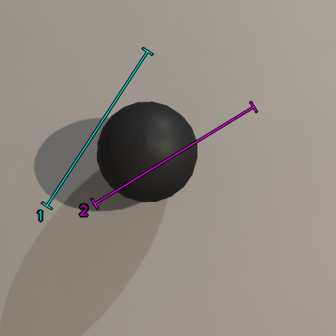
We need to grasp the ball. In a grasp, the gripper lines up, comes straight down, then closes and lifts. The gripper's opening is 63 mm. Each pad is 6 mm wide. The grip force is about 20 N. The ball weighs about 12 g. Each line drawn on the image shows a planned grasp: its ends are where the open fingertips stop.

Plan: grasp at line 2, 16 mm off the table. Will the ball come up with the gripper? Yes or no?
Yes
